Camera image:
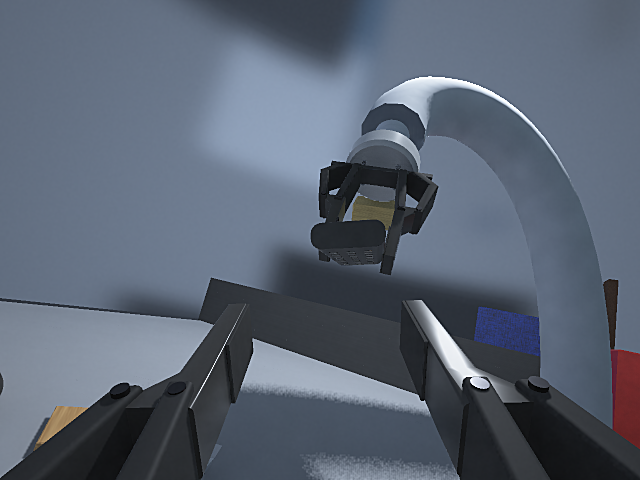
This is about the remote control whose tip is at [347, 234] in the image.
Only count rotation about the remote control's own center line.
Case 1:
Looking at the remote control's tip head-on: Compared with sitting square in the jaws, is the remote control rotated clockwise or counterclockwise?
counterclockwise
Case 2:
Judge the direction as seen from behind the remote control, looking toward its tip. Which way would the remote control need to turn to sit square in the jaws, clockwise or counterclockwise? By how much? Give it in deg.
counterclockwise, 14.5°
